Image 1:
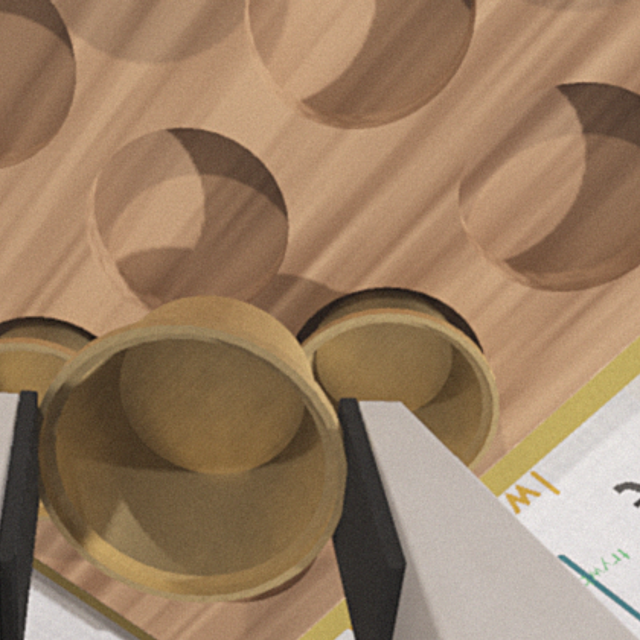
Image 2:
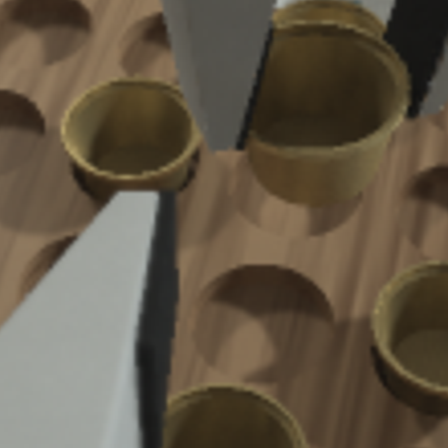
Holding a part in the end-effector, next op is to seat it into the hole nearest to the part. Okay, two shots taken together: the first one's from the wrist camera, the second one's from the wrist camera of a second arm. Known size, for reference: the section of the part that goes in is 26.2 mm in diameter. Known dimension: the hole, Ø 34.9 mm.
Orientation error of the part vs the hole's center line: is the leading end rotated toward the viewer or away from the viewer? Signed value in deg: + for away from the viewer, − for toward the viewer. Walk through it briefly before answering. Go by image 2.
If it were straight, the part would be seen about 42° from end-on
It's seen about 42° from end-on
Its rear end leans 42 - 42 = 0°
=> 0

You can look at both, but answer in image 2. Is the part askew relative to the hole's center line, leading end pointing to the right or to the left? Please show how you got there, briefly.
Leading end at x=314, y=157
20 mm back along its center line: x=314, y=87
If it were straight, that would be at x=320, y=88
The difference has a component of 5.6 px to the left
At about 5.21 px/mm, that's 5.6 / 5.21 = 1.1 mm
Its rear end leans asin(1.1 / 20) = 3° that way, so its leading end points to the right
=> Right

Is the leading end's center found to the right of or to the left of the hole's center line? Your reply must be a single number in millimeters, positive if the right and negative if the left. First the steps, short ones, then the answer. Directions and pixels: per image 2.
Leading end at x=314, y=157, hole at x=262, y=321
Gap along the axis ≈ 55.2 mm
Pushed straight in, it lands at x=302, y=310
Its miss has a component of 39.1 px to the right
Scale that way ≈ 4.16 px/mm
Offset = 39.1 / 4.16 = 9.4 mm
=> 9.4

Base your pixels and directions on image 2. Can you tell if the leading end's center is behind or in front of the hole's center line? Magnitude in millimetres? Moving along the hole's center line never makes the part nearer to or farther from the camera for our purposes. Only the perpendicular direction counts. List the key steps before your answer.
Image 2: leading end at x=314, y=157, hole at x=262, y=321
Image 1: leading end at x=212, y=389, hole at x=185, y=228
Let g be the gap along the axis, d the offset away from image 2's camera, and s the offset to the right in image 2
s ≈ 9.4 mm
In image 2 it looks 33.8 mm out along the axis: 0.56 g + 0.83 d - 0.03 s = 33.8
In image 1 it looks 18.5 mm out along the axis: 0.37 g - 0.91 d + 0.18 s = 18.5
Solving: g = 55.1 mm, d = 3.9 mm
=> Behind, 3.9 mm
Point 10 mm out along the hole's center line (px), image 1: x=178, y=250
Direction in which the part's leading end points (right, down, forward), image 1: [0.20, -0.45, 0.87]
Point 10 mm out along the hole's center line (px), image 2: x=263, y=298
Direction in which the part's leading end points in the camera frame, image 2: [0.02, 0.64, 0.77]
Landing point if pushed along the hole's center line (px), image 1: x=245, y=236

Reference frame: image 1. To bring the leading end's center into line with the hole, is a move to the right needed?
No
